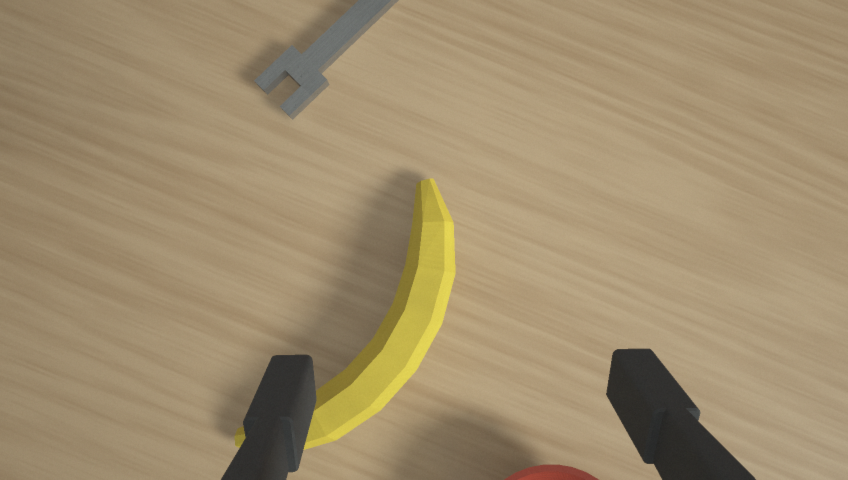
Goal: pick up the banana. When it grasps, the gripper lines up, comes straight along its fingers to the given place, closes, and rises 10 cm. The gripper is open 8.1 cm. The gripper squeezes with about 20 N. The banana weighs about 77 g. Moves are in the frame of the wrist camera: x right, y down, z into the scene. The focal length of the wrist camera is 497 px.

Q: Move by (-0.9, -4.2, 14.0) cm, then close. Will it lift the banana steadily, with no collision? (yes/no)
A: yes

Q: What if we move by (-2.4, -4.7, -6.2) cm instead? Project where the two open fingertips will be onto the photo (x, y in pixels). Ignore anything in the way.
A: (61, 180) and (601, 174)

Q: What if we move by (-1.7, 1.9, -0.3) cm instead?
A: (247, 452) and (548, 446)

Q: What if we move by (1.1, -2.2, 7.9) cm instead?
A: (381, 276) and (567, 273)
